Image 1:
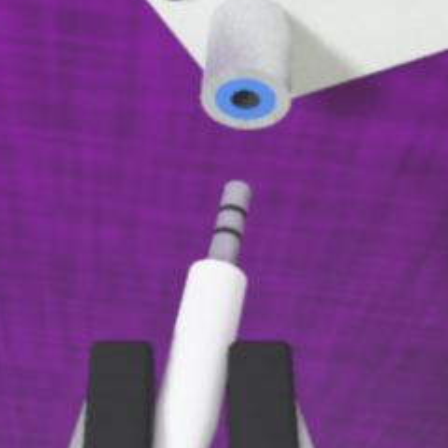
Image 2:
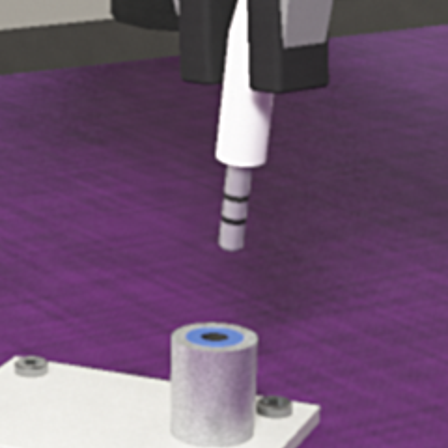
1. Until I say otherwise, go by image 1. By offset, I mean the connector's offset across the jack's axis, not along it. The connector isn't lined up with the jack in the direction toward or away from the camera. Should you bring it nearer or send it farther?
Nearer
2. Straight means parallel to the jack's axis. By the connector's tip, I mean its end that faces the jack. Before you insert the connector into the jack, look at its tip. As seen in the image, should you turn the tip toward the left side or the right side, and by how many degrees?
The left side, 7.0 degrees
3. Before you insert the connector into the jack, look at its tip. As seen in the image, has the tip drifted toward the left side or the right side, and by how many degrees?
The right side, 7.0 degrees
